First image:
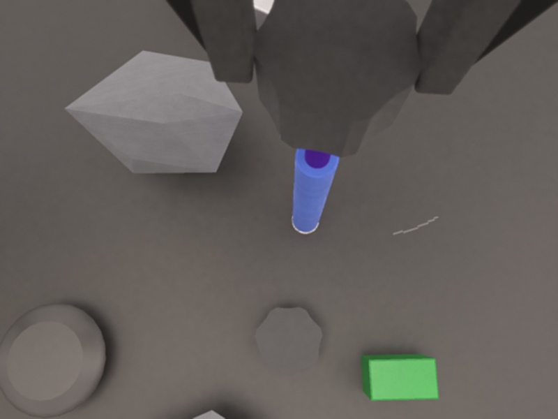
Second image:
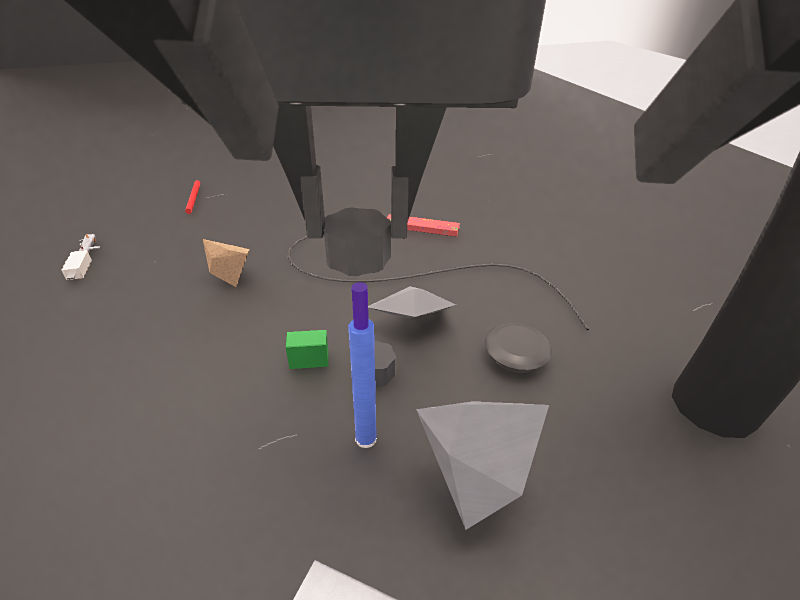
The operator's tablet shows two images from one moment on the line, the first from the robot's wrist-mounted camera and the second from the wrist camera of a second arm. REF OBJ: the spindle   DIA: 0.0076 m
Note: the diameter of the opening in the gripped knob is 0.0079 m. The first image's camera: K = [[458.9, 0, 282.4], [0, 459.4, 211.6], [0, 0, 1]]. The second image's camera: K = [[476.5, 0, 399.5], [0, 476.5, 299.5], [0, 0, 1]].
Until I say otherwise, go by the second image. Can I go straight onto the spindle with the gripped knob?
Yes. It's lined up and straight, so slide it straight on.
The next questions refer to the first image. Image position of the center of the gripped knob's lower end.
[329, 91]
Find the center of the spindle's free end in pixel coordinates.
[323, 123]
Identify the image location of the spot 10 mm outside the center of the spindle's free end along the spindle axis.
[326, 105]
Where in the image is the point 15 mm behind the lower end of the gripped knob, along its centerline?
[336, 52]
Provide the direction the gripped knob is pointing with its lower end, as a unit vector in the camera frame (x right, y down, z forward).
[0.01, 0.22, 0.98]
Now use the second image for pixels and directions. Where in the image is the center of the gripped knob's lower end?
[358, 257]
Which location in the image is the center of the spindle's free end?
[359, 287]
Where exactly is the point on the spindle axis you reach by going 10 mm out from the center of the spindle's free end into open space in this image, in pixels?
[358, 269]
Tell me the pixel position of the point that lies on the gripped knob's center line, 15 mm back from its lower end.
[357, 228]
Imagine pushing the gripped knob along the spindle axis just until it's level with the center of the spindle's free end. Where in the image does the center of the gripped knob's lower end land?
[359, 287]
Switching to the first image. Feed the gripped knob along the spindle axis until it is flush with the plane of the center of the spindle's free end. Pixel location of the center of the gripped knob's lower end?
[323, 123]
